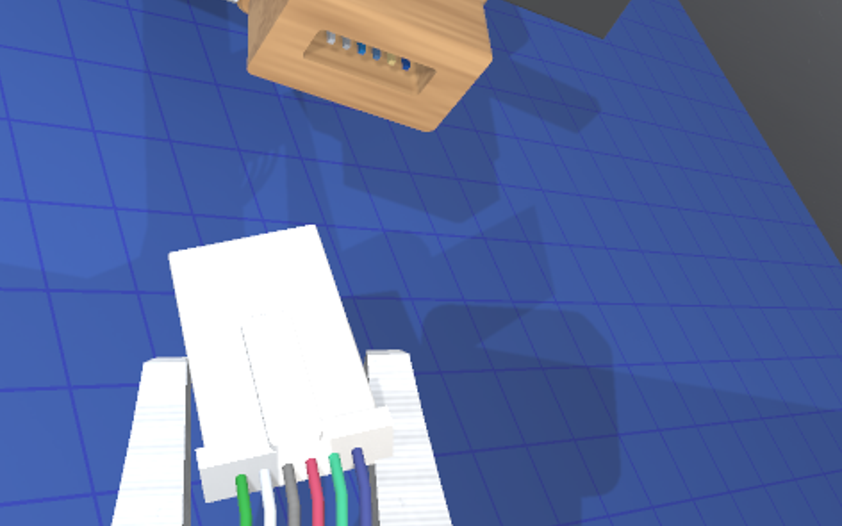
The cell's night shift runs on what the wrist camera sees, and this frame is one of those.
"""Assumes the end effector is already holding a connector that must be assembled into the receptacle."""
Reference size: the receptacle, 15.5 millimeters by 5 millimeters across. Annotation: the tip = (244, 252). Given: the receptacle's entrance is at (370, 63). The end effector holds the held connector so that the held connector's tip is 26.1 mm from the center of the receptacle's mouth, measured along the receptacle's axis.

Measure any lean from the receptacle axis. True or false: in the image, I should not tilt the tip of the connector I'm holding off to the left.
True
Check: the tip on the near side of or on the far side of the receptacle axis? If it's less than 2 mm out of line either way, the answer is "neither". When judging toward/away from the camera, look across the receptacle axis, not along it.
neither
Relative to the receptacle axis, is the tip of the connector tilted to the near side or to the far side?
far side
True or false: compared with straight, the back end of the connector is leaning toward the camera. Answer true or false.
true
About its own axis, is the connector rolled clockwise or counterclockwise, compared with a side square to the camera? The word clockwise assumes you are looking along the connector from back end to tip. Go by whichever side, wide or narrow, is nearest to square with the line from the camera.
clockwise
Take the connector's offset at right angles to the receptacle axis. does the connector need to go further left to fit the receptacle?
no
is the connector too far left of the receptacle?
yes
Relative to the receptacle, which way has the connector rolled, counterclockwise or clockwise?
counterclockwise
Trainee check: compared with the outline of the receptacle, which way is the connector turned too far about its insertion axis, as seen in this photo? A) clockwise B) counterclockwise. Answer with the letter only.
B
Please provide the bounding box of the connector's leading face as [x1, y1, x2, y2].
[167, 221, 317, 282]
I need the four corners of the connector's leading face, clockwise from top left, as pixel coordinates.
(167, 251), (315, 221), (317, 253), (173, 282)
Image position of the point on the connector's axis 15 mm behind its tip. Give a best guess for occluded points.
(273, 365)
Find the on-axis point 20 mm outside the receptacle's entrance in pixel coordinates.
(381, 197)
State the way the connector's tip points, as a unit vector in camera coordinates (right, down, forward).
[-0.24, -0.62, 0.74]
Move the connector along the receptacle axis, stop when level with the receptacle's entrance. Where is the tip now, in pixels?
(247, 70)
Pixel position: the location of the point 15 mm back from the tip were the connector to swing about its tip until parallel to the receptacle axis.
(241, 383)
